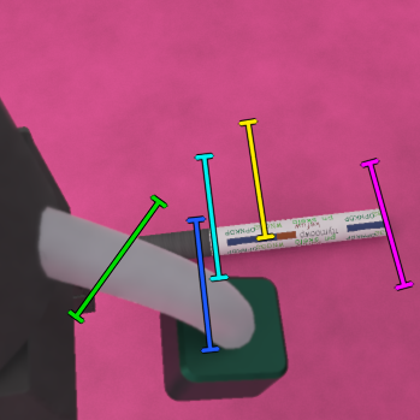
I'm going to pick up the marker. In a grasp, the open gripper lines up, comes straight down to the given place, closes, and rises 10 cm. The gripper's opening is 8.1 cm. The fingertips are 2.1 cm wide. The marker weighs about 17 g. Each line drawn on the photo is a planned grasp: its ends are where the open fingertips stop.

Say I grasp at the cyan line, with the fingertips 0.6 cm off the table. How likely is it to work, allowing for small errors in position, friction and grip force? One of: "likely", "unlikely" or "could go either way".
likely
